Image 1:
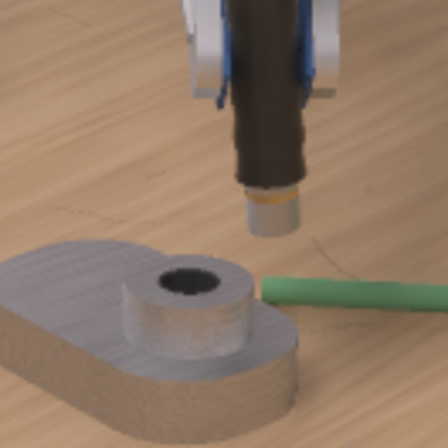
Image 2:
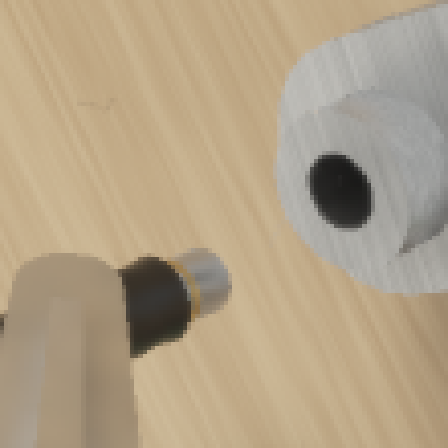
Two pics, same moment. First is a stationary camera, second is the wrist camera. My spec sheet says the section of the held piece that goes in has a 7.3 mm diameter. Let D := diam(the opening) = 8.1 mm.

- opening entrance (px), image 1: (189, 281)
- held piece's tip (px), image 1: (274, 226)
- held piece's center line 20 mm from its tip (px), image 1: (266, 89)
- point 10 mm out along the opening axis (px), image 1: (190, 215)
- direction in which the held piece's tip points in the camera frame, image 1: [0.10, 0.87, 0.48]
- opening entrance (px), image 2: (339, 191)
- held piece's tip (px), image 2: (207, 278)
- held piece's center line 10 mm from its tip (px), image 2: (142, 305)
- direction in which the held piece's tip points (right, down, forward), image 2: [0.77, -0.29, 0.57]
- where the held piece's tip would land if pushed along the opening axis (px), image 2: (276, 244)
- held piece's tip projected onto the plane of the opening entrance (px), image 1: (271, 300)

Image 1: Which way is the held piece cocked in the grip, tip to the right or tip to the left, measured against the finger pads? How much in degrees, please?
6° right

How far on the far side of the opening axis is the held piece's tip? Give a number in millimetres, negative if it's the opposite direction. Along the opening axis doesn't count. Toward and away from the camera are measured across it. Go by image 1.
-5.8

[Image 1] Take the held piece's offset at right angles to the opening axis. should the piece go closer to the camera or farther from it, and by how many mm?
farther from the camera, 5.8 mm

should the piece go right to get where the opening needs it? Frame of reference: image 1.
no

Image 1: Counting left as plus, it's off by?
-11.4 mm

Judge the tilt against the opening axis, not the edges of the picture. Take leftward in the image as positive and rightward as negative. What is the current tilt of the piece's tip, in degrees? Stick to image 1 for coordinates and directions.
-5°

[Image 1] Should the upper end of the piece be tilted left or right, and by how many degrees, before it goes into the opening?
Right, 5 degrees
